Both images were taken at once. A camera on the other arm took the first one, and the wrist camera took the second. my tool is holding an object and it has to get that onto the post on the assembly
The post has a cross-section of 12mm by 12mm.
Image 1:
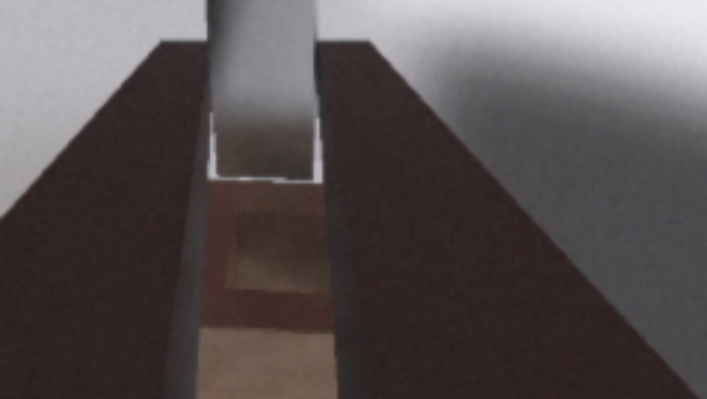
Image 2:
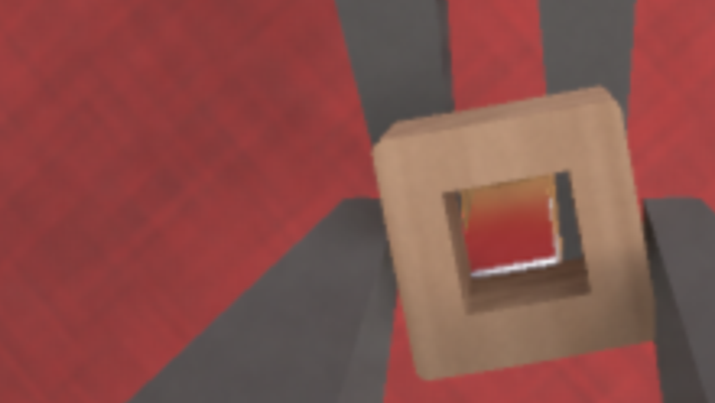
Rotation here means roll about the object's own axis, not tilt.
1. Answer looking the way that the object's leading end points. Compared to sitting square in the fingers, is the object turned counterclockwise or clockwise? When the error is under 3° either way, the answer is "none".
Counterclockwise

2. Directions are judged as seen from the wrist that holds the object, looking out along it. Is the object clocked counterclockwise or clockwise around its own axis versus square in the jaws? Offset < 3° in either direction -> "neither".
Counterclockwise
